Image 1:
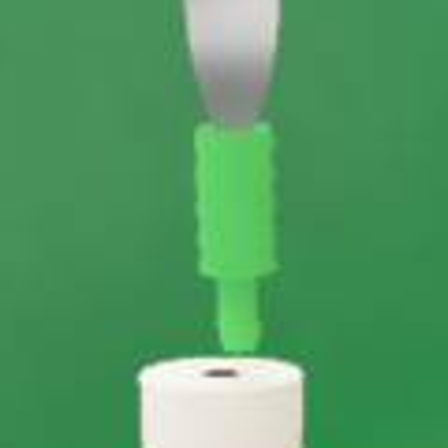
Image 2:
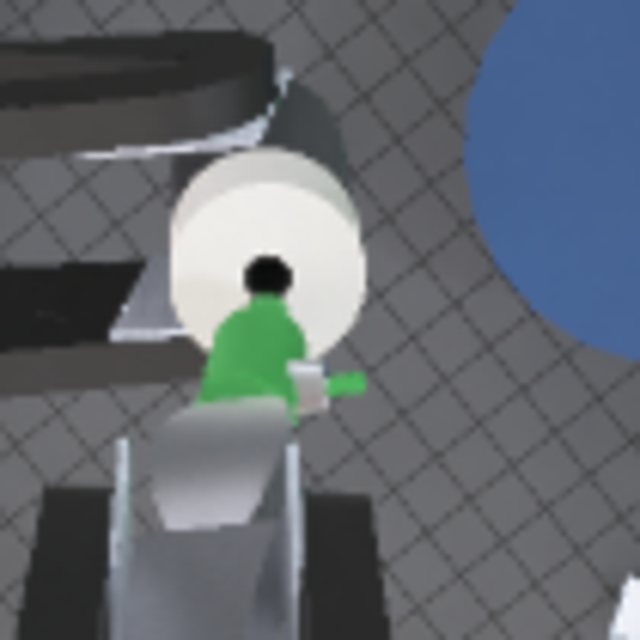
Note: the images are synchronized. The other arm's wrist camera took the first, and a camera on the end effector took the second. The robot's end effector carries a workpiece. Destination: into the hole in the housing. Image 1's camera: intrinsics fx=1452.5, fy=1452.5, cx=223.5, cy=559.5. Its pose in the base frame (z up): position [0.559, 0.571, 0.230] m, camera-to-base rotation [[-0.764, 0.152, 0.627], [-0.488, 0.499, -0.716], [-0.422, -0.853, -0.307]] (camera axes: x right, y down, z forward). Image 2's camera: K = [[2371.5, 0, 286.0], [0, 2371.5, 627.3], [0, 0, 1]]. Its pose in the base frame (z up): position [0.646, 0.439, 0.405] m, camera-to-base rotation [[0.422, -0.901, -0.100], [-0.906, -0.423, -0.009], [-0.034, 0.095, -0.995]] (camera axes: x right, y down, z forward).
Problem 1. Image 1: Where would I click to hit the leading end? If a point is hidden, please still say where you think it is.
(239, 347)

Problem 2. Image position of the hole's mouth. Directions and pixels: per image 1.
(221, 373)

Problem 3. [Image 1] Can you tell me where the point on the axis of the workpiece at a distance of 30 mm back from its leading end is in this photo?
(231, 44)

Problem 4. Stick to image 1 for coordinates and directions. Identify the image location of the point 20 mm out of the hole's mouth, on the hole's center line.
(218, 177)

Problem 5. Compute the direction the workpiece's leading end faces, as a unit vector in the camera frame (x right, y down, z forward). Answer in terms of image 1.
[0.03, 0.90, 0.43]

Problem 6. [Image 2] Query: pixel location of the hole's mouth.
(267, 278)

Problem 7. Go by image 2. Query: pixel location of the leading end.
(268, 312)

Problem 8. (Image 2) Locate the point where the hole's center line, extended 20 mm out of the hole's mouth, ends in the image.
(274, 370)

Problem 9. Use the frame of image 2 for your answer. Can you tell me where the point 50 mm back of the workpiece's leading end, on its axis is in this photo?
(207, 589)

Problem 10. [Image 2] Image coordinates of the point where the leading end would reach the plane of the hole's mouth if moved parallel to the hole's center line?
(267, 300)

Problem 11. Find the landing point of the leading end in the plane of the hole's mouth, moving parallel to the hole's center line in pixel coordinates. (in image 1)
(239, 374)

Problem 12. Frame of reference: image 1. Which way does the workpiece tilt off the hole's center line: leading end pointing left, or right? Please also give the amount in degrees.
Right, 0.9°

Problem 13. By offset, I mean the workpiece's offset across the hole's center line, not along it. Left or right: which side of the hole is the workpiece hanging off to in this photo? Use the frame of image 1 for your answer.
right

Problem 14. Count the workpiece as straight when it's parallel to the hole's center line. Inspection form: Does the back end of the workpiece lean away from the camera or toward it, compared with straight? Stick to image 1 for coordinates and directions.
The back end leans 6.2° toward the camera.

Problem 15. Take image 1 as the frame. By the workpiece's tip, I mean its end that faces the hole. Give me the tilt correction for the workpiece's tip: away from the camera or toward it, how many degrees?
Toward the camera, 6.2°

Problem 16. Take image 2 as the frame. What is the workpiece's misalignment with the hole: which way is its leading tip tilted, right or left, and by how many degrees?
Right, 6.2 degrees

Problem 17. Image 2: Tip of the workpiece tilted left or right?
Right
